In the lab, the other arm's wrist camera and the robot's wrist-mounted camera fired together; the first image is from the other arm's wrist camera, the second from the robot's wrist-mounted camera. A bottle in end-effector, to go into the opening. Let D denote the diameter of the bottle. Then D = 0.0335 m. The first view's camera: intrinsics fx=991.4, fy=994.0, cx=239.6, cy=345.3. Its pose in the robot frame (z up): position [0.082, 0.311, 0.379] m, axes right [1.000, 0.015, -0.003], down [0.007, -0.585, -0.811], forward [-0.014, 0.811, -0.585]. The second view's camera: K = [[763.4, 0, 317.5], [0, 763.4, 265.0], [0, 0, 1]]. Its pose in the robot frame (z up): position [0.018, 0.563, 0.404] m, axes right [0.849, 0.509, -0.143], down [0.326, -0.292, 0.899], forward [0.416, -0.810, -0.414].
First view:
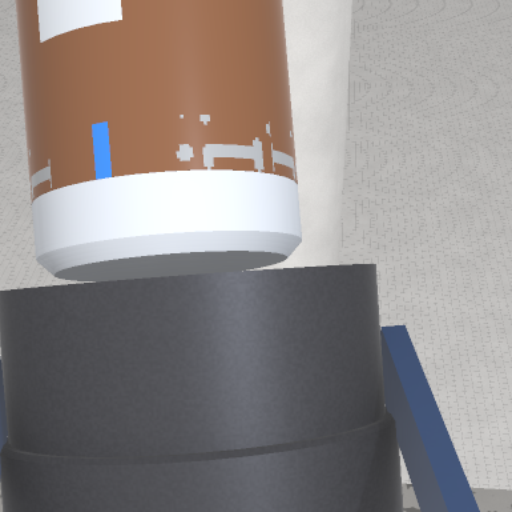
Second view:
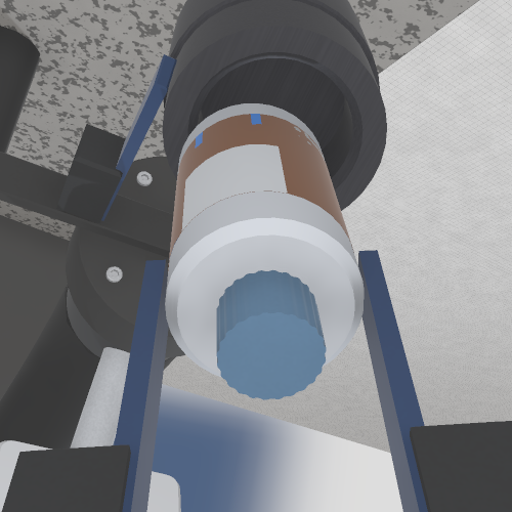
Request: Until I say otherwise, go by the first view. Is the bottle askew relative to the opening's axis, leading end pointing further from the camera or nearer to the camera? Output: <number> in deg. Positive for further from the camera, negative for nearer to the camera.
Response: -5
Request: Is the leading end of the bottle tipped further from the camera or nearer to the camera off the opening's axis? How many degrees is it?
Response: 5 degrees nearer
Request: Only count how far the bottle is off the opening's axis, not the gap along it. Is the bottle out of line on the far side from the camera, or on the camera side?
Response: On the camera side, 9.3 mm.
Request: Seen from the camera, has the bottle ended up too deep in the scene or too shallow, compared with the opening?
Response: Too shallow
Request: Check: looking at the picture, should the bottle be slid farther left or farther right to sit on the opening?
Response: Farther right
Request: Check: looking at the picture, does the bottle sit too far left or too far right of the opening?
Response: Too far left
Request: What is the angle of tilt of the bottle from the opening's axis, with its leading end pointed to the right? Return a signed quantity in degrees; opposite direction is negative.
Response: 0
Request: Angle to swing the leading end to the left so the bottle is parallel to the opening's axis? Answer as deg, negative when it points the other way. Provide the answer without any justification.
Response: 0
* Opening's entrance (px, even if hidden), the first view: (187, 278)
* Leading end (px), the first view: (171, 267)
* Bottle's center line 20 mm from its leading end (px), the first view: (159, 110)
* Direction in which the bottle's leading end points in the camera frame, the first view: [0.08, 1.00, -0.02]
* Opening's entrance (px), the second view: (276, 137)
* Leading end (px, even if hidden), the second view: (252, 170)
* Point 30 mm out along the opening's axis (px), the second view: (282, 204)
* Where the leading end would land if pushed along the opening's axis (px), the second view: (251, 167)
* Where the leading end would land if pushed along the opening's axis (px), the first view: (172, 278)
